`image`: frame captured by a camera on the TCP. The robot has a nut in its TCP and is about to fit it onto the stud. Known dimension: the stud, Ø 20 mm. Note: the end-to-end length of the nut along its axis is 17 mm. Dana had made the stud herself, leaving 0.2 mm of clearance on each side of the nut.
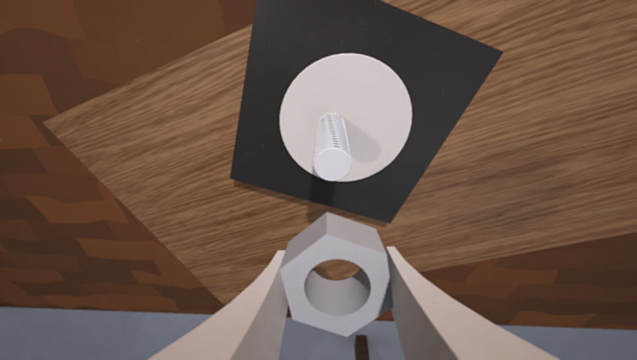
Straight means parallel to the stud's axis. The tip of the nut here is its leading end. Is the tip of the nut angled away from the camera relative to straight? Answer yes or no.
yes

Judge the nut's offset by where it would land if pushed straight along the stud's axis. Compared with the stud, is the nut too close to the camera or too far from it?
Too far

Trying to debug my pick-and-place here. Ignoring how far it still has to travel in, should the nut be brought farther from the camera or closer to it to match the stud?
Closer
